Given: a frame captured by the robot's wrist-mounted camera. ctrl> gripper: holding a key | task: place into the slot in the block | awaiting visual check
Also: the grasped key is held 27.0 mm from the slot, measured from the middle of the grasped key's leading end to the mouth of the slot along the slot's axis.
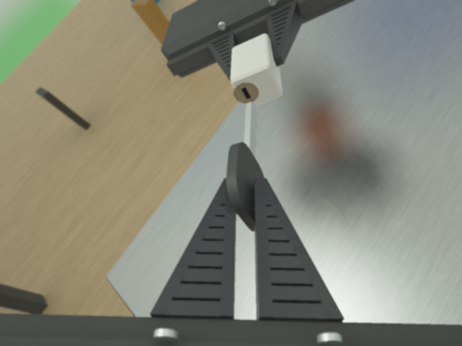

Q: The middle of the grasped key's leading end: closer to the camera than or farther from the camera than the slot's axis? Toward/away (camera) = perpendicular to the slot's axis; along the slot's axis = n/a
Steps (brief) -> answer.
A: Tip at [252, 104], slot at [246, 93]
Gap along the axis ≈ 27.0 mm
Pushed straight in, it lands at [251, 69]
Its miss has a component of 23.2 px closer to the camera
Scale that way ≈ 1.75 px/mm
Offset = 23.2 / 1.75 = 13.3 mm
Answer: closer

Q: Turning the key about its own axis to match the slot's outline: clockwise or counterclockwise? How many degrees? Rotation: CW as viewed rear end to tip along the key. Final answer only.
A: counterclockwise, 1 degree

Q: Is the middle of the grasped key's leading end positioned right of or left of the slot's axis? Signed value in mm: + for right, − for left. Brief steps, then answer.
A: Tip at [252, 104], slot at [246, 93]
Gap along the axis ≈ 27.0 mm
Pushed straight in, it lands at [251, 69]
Its miss has a component of 5.4 px right
Scale that way ≈ 2.02 px/mm
Offset = 5.4 / 2.02 = 2.7 mm
Answer: 2.7

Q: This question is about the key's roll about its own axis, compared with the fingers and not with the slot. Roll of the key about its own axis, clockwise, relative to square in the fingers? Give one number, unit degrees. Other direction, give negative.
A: -25

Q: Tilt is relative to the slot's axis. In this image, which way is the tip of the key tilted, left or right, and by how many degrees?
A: Right, 2 degrees

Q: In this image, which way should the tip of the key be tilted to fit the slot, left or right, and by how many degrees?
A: Left, 2 degrees

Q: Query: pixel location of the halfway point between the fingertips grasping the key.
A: [245, 182]

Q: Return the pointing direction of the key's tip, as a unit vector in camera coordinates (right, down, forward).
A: [0.06, -0.76, 0.64]

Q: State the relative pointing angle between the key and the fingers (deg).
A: 2 degrees
